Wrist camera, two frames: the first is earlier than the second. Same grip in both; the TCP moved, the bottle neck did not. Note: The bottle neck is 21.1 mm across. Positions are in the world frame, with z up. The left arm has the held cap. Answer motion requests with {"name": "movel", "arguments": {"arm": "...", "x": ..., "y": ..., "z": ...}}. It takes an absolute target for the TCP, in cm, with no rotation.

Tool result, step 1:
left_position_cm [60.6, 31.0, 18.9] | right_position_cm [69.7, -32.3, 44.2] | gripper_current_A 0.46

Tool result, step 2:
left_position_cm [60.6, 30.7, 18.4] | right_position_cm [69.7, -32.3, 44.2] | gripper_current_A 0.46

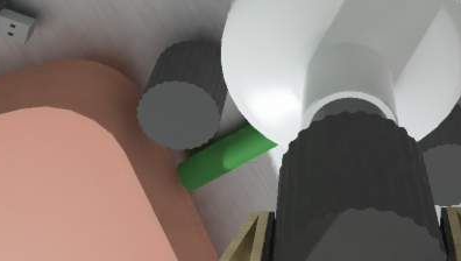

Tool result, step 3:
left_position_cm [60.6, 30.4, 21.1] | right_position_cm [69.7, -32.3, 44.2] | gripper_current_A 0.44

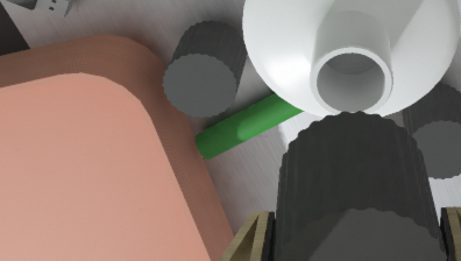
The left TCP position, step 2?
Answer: [60.6, 30.7, 18.4]

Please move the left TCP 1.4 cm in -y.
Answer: {"name": "movel", "arguments": {"arm": "left", "x": 60.6, "y": 29.0, "z": 21.1}}
